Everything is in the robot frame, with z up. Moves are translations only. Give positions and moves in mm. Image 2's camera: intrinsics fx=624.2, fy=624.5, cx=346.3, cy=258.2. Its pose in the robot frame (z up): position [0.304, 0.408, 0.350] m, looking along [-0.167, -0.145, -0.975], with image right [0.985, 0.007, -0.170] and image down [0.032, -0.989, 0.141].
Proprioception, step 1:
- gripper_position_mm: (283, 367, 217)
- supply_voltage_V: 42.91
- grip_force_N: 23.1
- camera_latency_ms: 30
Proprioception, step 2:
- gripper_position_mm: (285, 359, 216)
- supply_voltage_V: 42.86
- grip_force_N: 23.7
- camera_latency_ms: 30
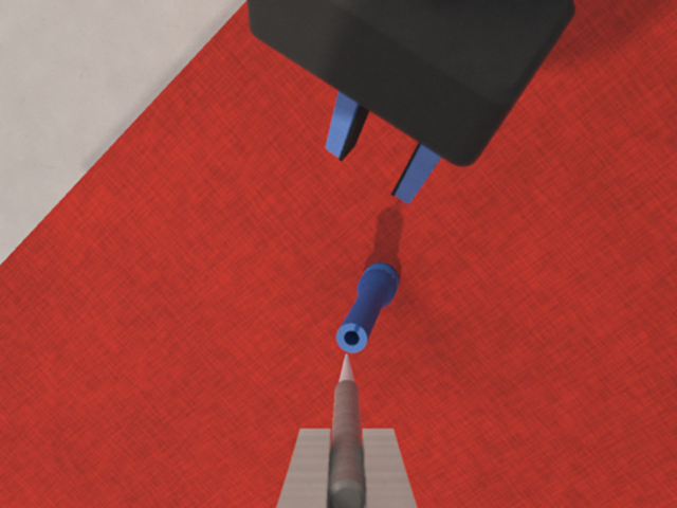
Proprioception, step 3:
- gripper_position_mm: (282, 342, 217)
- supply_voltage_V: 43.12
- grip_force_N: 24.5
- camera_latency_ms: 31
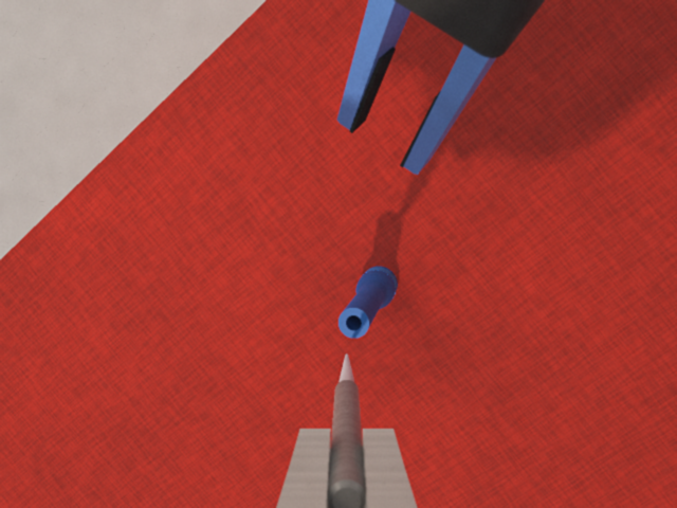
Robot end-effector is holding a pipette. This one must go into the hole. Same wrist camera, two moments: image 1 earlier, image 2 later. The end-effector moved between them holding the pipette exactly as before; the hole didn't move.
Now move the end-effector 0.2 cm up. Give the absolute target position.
(282, 342, 219)
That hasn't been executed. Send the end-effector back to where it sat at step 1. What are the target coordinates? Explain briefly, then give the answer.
Now at (282, 342, 217)
Move by (1, 25, 0)
x: 282 + 1 = 283
y: 342 + 25 = 367
z: 217 + 0 = 217
Answer: (283, 367, 217)
